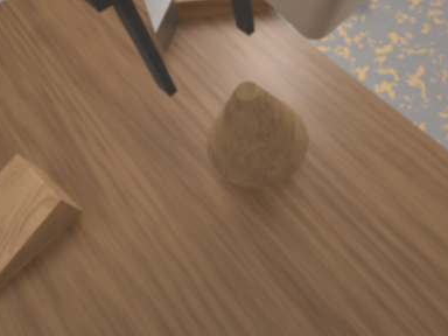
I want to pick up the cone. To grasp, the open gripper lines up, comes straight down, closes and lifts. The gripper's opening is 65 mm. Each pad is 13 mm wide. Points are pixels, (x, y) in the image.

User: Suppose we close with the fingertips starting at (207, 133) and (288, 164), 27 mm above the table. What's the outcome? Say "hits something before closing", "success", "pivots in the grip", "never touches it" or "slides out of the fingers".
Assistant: slides out of the fingers
